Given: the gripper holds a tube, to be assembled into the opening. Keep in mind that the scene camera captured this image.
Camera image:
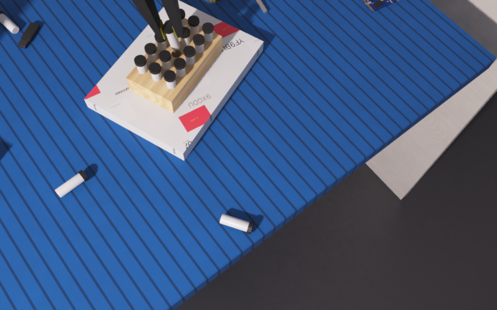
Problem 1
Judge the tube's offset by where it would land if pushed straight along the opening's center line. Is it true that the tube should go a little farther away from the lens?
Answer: No
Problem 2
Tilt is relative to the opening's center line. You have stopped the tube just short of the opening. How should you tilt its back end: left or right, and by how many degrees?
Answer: Right, 8.7°
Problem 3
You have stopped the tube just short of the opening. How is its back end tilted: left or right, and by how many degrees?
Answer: Left, 8.7°
